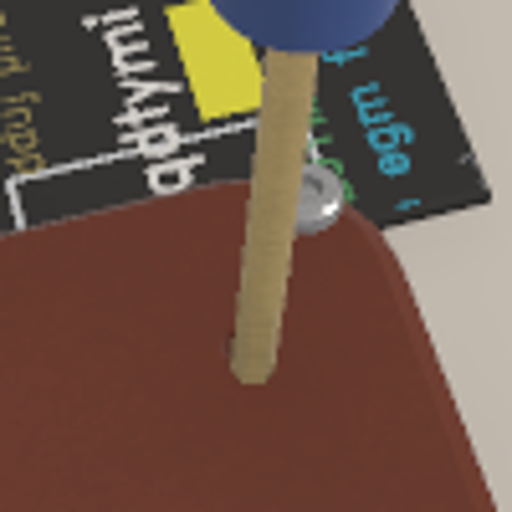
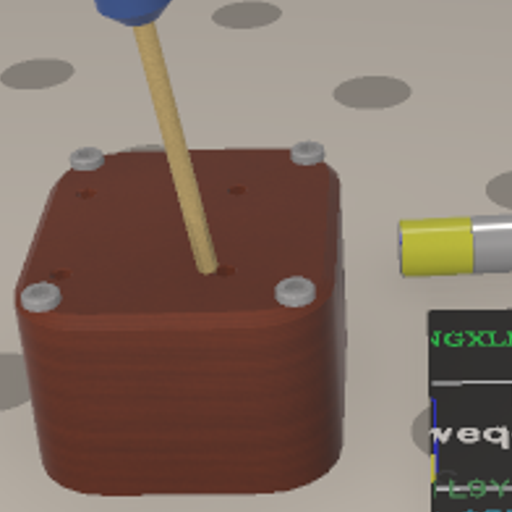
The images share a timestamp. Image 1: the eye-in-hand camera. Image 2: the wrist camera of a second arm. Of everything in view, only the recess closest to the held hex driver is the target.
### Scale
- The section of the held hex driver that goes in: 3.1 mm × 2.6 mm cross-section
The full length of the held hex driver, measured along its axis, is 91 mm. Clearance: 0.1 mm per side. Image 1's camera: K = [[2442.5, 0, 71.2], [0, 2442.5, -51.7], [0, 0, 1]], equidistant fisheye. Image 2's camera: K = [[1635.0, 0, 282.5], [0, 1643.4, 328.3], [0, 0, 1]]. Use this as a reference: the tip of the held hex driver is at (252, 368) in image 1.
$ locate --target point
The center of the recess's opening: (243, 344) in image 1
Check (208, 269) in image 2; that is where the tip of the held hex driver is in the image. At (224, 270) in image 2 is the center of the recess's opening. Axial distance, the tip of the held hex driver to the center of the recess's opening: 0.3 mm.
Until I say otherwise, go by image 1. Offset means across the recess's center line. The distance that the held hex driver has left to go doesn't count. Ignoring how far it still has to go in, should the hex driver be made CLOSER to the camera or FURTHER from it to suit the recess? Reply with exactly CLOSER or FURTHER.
FURTHER
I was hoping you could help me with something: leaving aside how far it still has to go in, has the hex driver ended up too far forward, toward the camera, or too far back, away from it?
forward
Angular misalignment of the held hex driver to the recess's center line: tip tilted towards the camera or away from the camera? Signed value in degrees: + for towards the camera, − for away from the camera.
-6
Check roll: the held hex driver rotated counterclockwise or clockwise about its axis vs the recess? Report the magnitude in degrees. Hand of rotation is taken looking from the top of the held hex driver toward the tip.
Hard to tell from this view: somewhere between 29 degrees clockwise and 2 degrees counterclockwise. I'd look again from closer, or from another side.
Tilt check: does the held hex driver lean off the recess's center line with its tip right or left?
left
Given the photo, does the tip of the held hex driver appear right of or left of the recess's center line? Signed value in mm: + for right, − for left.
0.5
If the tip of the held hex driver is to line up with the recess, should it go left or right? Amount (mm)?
0.5 mm left
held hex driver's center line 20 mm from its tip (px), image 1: (272, 215)
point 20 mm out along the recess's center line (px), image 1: (224, 165)
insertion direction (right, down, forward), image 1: [0.11, 0.70, 0.71]
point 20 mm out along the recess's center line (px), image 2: (214, 149)
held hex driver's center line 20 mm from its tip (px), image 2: (178, 155)
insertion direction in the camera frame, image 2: [0.06, 0.84, 0.54]
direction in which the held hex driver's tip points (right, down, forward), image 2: [0.19, 0.78, 0.60]
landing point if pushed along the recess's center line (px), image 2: (208, 271)
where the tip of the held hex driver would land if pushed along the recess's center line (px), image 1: (252, 371)
